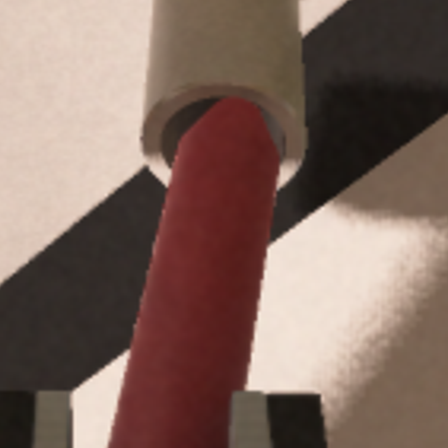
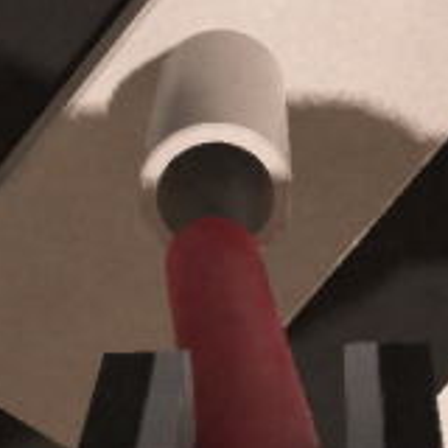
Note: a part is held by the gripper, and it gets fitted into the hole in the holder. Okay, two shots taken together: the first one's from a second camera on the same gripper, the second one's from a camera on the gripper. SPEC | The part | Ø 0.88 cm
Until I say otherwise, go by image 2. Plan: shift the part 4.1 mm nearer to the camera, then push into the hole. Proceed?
No. Tilt the part's back end 7° to the left and 3° further from the camera, pivoting on its tip. Then make that move, and slide it straight in.
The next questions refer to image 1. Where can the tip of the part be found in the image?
(236, 116)
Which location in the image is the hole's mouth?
(223, 145)
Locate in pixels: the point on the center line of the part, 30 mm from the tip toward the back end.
(181, 401)
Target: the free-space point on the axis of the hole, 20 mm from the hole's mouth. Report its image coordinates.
(219, 317)
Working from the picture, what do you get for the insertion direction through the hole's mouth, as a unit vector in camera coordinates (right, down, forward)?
[0.05, -0.55, 0.83]
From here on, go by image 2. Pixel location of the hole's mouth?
(215, 196)
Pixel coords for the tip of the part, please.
(207, 238)
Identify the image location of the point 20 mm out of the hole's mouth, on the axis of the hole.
(210, 304)
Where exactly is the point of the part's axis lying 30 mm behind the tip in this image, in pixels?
(245, 407)
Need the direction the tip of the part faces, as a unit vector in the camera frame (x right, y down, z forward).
[-0.19, -0.22, 0.96]
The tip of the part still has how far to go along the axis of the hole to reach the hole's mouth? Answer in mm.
0.6 mm
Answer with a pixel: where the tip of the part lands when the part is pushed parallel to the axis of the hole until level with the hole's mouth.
(207, 235)
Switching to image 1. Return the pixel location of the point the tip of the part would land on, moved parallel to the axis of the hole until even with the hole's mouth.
(236, 111)
